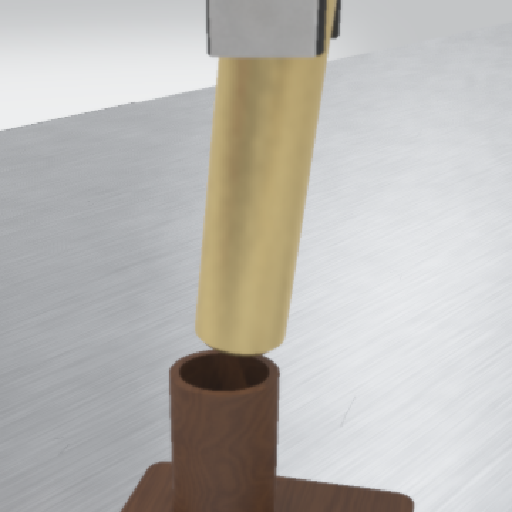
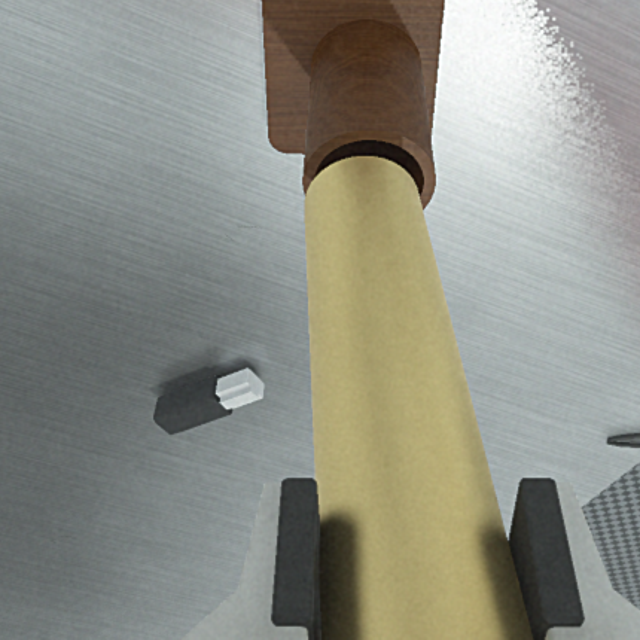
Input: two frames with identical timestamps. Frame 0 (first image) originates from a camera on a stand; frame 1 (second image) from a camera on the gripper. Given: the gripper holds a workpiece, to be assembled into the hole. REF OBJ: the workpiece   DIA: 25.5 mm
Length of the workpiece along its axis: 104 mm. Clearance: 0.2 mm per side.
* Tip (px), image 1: (239, 337)
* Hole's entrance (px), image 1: (224, 371)
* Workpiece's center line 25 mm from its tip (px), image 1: (249, 254)
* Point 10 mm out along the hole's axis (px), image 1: (224, 338)
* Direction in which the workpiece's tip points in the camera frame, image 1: [-0.05, 0.82, 0.57]
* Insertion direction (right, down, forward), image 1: [0.03, 0.88, 0.48]
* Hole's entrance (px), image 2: (369, 183)
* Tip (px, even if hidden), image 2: (361, 199)
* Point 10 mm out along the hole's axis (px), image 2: (369, 212)
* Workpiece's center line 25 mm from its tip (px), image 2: (372, 274)
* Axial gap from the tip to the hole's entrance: 10 mm
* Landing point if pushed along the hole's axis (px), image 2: (360, 170)
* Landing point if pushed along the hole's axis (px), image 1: (238, 369)

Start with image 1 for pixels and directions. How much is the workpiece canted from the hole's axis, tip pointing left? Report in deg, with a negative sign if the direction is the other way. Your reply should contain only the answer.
5

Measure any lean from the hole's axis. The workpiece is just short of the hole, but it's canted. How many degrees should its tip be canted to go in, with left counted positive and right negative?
-5°

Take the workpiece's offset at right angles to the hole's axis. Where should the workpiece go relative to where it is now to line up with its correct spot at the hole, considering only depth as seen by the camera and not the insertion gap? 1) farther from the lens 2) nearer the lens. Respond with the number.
2

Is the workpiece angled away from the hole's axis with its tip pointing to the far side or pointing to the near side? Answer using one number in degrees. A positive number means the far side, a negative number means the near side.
6

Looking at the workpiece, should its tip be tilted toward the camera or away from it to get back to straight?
toward

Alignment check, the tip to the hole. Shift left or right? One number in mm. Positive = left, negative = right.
4

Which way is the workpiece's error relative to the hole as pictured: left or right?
Right

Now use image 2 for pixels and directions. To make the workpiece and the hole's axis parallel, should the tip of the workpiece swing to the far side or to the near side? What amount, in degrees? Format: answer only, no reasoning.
7° to the near side

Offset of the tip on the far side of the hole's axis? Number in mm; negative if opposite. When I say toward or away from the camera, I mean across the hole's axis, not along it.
-4

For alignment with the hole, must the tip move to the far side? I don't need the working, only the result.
Yes
